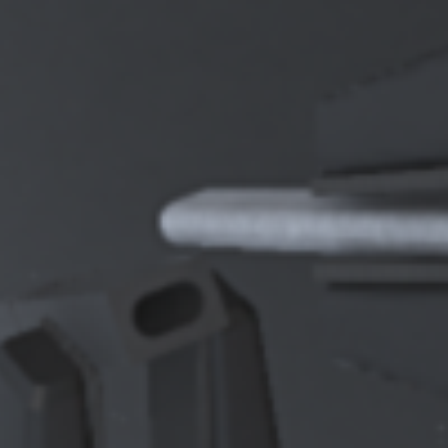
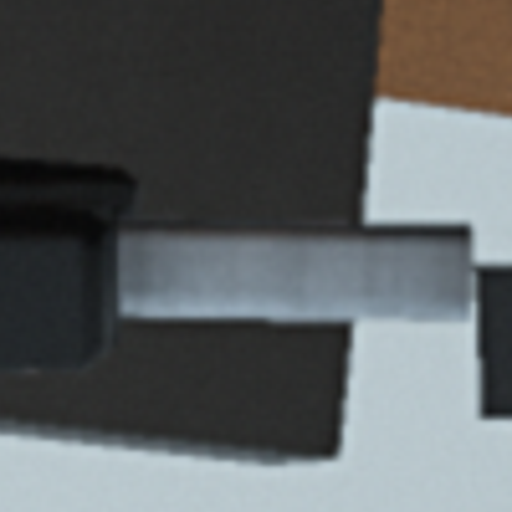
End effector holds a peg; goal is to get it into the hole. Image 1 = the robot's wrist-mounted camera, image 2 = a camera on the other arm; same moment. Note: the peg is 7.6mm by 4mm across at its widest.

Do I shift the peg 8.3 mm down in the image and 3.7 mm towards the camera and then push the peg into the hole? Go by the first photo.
No. Swing the peg's back end 7° up in the image and 5° towards the camera, pivoting on its tip. Then make that move, and slide it straight in.
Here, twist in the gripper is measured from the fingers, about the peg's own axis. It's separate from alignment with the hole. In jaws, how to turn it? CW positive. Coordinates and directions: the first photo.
+17°
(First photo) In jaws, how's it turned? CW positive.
-17°
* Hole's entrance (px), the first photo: (168, 309)
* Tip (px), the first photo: (195, 216)
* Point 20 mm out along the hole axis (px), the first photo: (264, 299)
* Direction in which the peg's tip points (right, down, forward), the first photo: [-0.33, 0.00, 0.94]
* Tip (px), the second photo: (470, 272)
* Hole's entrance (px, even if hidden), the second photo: (480, 342)
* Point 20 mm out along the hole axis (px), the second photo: (212, 355)
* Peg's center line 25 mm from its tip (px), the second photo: (146, 267)
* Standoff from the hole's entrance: 1.0 mm
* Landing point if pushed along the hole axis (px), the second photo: (483, 272)
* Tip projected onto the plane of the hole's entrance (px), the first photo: (190, 217)
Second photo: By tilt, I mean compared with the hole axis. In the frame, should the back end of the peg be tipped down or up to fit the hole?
down
